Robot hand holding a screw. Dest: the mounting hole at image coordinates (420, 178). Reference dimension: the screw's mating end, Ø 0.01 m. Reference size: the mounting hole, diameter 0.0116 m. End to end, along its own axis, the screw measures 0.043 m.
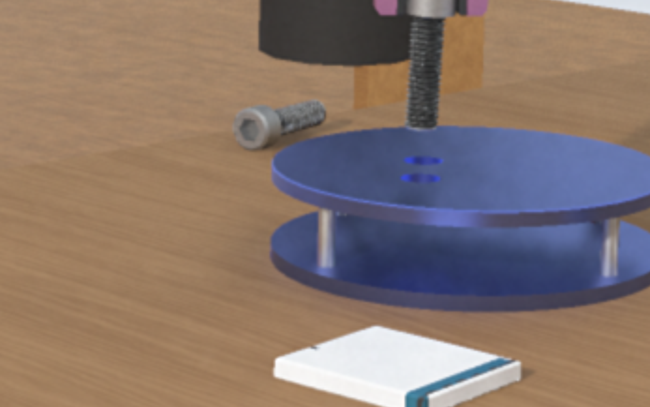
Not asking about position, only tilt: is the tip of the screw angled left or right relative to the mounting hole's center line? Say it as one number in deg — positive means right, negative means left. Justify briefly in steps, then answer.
Tip at (421, 127)
30 mm back along its center line: (428, 25)
If it were straight, that would be at (423, 24)
The difference has a component of 4.3 px right
At about 3.49 px/mm, that's 4.3 / 3.49 = 1.2 mm
Its top leans asin(1.2 / 30) = 2° that way, so its tip points left
Final answer: -2

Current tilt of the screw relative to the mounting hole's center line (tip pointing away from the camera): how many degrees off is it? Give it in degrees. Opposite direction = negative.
1

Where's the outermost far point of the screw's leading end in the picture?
(421, 124)

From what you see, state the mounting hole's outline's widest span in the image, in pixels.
40 px

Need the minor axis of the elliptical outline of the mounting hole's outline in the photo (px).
9 px

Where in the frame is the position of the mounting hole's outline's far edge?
(420, 173)

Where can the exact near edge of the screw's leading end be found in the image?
(420, 131)

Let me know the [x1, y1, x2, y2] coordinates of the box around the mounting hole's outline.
[400, 173, 440, 182]

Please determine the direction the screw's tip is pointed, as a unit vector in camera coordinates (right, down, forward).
[-0.08, 0.97, 0.22]

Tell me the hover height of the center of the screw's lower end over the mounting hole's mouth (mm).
11.9 mm

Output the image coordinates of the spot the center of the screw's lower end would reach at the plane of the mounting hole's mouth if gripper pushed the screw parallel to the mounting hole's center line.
(419, 167)
